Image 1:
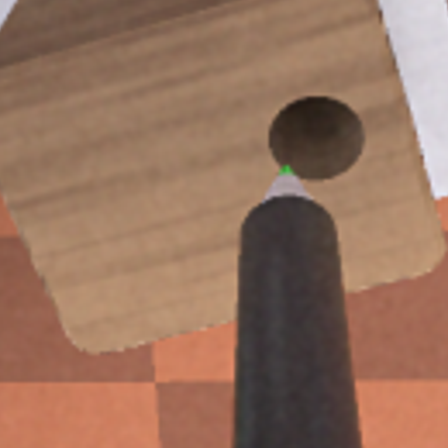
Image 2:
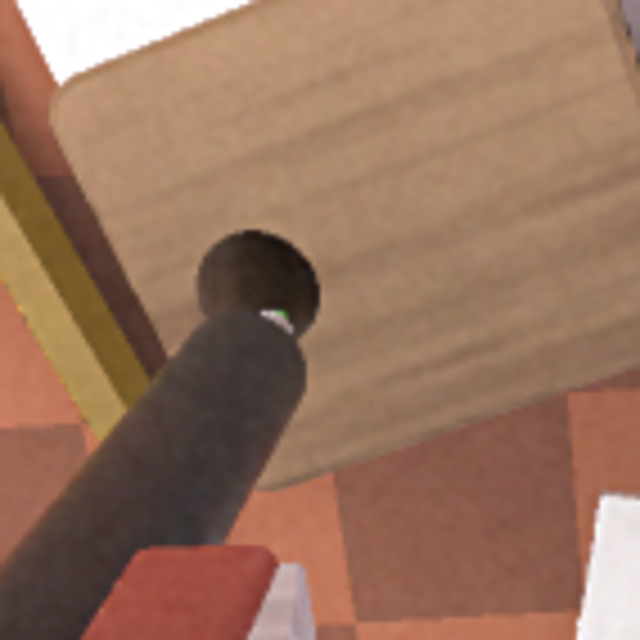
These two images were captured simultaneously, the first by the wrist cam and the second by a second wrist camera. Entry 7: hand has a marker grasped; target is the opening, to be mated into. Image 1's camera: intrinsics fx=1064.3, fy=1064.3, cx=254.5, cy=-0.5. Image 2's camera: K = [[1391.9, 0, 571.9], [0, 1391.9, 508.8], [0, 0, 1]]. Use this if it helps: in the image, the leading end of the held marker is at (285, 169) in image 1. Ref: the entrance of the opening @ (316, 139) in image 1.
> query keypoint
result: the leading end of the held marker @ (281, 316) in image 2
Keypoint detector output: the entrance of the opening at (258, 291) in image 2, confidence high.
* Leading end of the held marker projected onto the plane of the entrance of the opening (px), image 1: (285, 136)
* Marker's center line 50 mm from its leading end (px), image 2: (121, 554)

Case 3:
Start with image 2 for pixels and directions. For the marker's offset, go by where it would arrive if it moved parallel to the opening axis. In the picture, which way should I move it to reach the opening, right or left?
left
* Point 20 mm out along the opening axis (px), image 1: (323, 224)
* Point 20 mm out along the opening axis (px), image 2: (209, 352)

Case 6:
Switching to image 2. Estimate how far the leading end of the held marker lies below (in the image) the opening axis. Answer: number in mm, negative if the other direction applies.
0
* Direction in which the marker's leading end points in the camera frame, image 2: [0.02, -0.44, 0.90]
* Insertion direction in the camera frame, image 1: [0.01, -0.37, 0.93]
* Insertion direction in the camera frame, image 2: [0.02, -0.41, 0.91]
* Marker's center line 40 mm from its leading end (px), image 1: (294, 389)

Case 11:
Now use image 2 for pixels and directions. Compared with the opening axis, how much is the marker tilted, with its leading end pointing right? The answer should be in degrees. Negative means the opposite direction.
0
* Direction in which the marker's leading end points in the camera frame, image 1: [0.01, -0.35, 0.94]
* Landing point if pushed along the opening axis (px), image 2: (298, 292)

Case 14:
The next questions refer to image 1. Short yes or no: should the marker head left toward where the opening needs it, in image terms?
No

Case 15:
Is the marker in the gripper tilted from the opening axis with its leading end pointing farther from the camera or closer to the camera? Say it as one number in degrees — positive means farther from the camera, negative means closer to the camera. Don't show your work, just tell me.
1
